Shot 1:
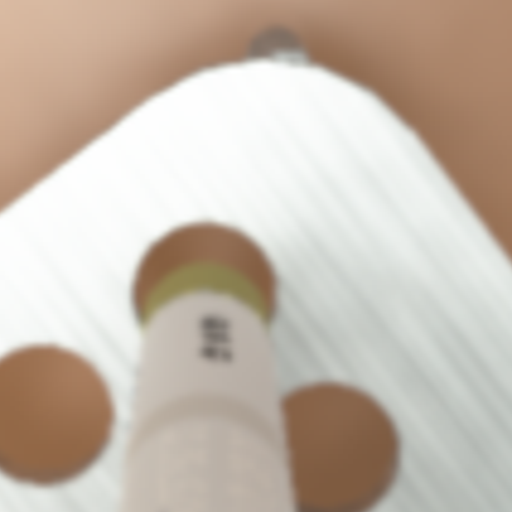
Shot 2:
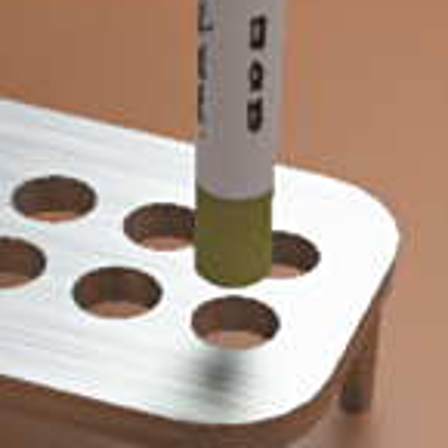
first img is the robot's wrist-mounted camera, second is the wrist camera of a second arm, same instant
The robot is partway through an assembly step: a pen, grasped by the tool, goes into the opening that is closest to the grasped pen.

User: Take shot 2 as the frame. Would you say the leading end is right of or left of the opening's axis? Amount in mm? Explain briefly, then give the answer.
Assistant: Leading end at (231, 272), opening at (235, 322)
Gap along the axis ≈ 7.0 mm
Pushed straight in, it lands at (230, 317)
Its miss has a component of 5.2 px left
Scale that way ≈ 8.23 px/mm
Offset = 5.2 / 8.23 = 0.6 mm
=> left, 0.6 mm
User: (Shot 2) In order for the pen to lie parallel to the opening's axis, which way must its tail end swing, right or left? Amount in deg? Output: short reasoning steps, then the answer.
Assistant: Leading end at (231, 272)
30 mm back along its center line: (239, 55)
If it were straight, that would be at (239, 55)
The difference has a component of 0.0 px left
At about 9.16 px/mm, that's 0.0 / 9.16 = 0.0 mm
Its tail end leans asin(0.0 / 30) = 0° that way
=> 0°
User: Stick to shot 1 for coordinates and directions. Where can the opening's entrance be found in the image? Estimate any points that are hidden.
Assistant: (204, 293)
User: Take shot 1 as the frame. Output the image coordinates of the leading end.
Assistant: (205, 323)
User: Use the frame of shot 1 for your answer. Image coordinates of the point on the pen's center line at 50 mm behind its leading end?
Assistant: (205, 485)
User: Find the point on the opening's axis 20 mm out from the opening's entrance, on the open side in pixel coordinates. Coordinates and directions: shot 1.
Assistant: (204, 342)
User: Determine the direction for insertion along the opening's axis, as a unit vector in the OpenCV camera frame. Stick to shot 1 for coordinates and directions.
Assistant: [0.00, -0.14, 0.99]
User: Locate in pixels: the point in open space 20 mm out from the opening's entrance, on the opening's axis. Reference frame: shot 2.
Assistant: (240, 187)
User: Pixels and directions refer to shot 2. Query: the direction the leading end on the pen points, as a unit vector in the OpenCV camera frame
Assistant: [-0.12, 0.76, 0.63]
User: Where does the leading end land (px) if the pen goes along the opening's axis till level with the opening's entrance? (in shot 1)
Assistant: (205, 307)
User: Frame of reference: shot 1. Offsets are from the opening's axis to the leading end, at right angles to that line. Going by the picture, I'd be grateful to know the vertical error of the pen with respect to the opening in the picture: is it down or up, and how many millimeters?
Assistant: Down, 1.1 mm
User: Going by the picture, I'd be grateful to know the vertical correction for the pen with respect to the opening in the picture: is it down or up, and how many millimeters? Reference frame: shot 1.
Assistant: Up, 1.1 mm
